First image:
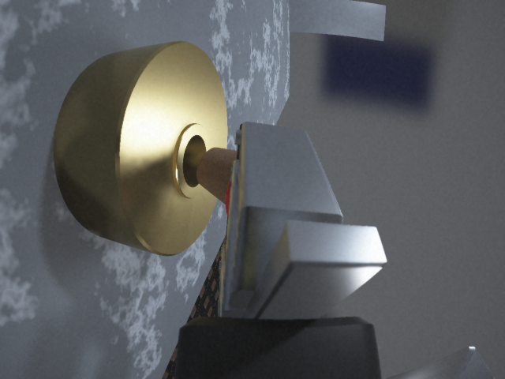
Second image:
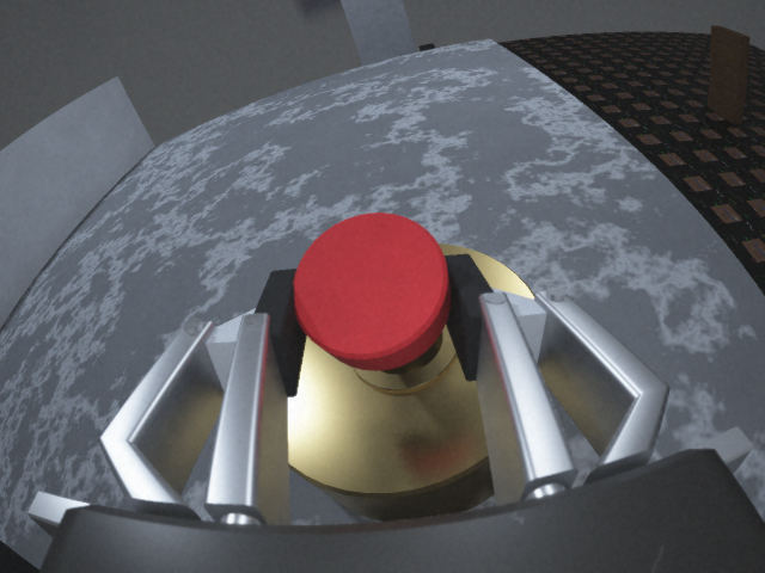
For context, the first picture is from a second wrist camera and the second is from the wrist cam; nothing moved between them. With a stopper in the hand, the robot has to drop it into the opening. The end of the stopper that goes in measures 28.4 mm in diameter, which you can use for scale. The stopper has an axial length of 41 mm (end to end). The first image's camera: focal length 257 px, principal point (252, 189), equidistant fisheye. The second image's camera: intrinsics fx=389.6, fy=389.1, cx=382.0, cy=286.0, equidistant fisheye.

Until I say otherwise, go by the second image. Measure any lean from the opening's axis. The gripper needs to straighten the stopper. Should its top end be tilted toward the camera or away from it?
away
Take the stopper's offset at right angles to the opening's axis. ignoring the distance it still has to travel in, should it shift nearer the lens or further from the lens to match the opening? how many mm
further from the lens, 3.7 mm
